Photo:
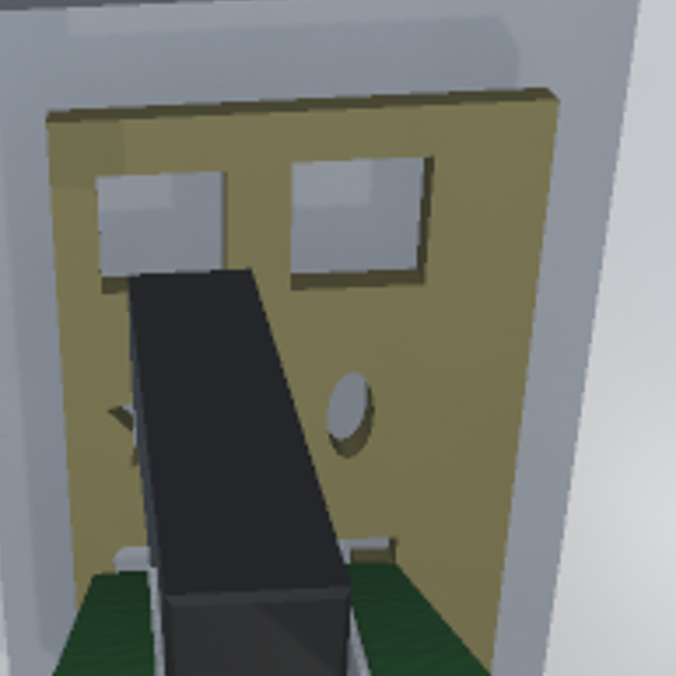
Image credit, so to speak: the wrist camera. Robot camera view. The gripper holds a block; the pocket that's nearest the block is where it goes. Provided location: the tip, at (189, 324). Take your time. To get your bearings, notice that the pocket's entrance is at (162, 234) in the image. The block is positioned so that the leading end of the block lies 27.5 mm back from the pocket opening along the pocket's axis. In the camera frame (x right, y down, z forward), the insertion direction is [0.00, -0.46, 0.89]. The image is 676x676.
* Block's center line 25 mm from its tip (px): (204, 398)
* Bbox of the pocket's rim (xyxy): [96, 171, 225, 294]
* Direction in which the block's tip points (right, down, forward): [-0.02, -0.46, 0.89]
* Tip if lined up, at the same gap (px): (171, 297)
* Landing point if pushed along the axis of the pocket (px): (178, 258)
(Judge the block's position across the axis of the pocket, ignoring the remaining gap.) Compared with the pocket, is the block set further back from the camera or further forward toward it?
Further back
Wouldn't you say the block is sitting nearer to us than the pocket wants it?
No
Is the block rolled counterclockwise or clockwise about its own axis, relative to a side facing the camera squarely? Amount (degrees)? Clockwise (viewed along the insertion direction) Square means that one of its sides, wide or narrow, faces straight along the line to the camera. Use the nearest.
9 degrees clockwise
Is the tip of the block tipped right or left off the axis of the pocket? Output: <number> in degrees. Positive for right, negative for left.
-1
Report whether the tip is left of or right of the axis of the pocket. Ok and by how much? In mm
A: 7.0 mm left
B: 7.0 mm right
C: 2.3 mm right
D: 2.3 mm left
C
